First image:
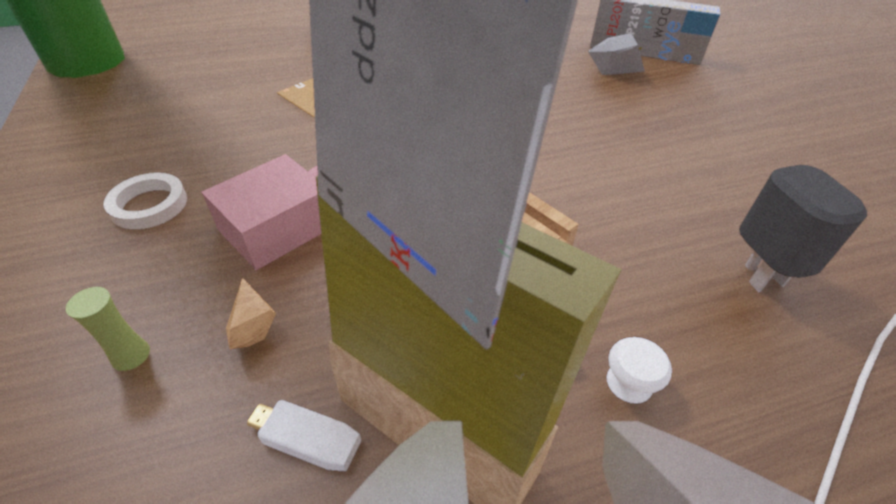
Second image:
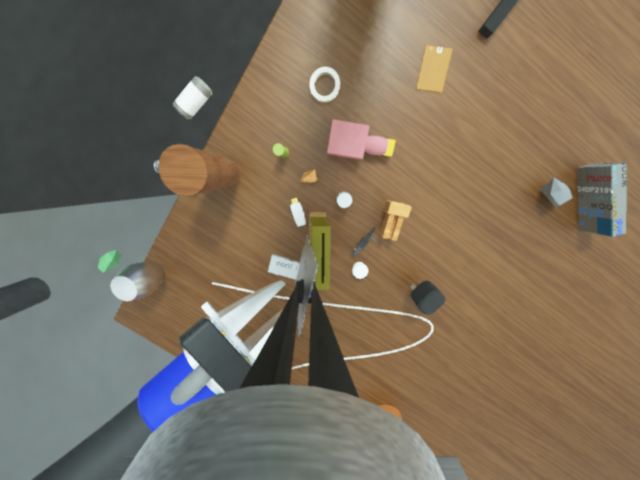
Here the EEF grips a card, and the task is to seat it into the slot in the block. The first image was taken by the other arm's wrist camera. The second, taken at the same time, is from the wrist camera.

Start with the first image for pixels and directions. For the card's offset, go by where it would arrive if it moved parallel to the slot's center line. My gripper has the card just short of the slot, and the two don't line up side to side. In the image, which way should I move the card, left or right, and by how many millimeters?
Right, 14 mm
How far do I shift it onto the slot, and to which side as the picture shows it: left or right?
14 mm to the right
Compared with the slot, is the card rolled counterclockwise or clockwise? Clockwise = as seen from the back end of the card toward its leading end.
clockwise
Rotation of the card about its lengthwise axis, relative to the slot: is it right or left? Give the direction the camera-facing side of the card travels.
left
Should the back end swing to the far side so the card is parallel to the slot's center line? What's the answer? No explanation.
no
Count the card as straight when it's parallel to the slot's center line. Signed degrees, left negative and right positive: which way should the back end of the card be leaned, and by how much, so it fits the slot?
-2°
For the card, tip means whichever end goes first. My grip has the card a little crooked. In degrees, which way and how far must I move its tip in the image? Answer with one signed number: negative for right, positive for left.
-2°
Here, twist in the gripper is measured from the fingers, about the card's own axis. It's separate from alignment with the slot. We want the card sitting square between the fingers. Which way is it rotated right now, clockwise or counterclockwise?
Right now it's rotated clockwise, by 14°.
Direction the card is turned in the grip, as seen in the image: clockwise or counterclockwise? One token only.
clockwise
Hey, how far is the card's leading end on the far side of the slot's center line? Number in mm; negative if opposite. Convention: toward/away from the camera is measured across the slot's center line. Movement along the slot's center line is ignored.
-19
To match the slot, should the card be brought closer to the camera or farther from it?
Farther
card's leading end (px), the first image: (391, 259)
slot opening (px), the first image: (461, 215)
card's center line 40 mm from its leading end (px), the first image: (404, 42)
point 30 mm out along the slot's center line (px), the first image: (477, 85)
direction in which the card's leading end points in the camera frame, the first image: [-0.12, 0.78, 0.61]
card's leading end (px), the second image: (301, 259)
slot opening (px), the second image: (323, 259)
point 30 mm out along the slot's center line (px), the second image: (325, 270)
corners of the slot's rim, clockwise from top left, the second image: (321, 233), (324, 233), (324, 283), (321, 283)
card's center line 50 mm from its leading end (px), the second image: (304, 280)
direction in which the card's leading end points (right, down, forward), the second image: [-0.11, -0.25, 0.96]
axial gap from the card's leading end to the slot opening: 2 mm
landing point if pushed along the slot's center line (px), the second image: (301, 258)
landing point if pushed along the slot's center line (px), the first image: (390, 266)
